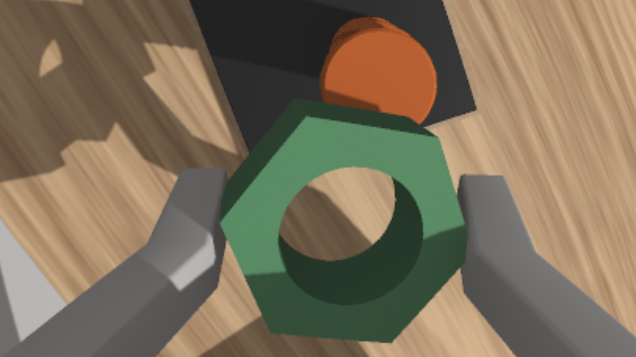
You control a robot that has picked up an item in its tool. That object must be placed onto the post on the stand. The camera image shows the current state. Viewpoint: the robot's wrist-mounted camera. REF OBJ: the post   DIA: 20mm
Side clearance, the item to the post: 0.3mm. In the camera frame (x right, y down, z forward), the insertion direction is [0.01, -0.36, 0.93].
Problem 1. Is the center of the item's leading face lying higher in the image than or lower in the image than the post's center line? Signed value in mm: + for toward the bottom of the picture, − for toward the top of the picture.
+18.5
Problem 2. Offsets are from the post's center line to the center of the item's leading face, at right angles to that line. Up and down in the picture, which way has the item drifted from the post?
Down
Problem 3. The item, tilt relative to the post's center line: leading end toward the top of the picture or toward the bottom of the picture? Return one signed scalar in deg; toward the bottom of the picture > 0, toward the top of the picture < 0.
0
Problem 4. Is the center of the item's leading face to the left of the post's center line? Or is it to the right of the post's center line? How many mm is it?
7.5 mm left
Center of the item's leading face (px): (333, 202)
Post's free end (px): (379, 85)
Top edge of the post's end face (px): (380, 31)
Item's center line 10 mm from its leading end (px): (343, 222)
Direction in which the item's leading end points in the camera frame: [-0.16, -0.35, 0.92]
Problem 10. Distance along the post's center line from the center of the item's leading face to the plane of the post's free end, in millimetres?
Hard to tell when looking along the axis: probably 4 to 16 mm. A look from the side would settle it.
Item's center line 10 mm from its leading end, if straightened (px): (332, 223)
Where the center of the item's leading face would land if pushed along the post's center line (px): (334, 191)
